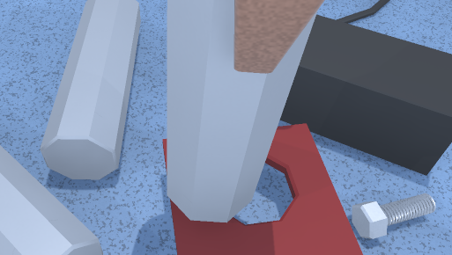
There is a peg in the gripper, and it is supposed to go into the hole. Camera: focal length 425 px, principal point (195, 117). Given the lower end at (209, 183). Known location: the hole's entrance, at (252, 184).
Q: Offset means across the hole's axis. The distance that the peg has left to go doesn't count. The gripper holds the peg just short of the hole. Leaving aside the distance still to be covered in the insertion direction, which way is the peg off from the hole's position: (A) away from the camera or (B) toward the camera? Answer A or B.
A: B
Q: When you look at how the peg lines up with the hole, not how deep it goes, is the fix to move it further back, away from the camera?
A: Yes
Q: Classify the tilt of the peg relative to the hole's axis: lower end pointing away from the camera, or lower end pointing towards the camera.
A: away
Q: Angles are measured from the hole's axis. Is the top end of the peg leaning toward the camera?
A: Yes
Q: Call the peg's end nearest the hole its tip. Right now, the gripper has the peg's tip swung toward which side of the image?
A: Left
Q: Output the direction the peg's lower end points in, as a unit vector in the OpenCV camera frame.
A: [-0.05, 0.61, 0.79]
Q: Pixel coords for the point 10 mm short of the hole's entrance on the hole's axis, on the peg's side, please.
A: (255, 168)
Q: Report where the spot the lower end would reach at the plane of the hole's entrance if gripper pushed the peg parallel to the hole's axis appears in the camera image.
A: (209, 190)
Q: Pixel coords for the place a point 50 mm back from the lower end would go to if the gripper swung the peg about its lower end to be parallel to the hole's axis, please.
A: (217, 78)
